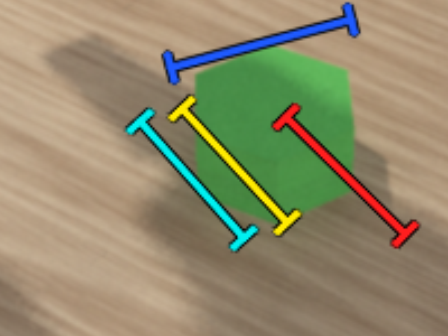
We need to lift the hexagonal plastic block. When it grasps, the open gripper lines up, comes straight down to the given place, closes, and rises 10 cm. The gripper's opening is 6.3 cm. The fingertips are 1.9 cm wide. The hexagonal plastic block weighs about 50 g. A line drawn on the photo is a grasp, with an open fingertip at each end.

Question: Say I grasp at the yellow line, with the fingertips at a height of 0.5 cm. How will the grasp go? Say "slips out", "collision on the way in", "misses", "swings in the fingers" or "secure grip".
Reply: secure grip
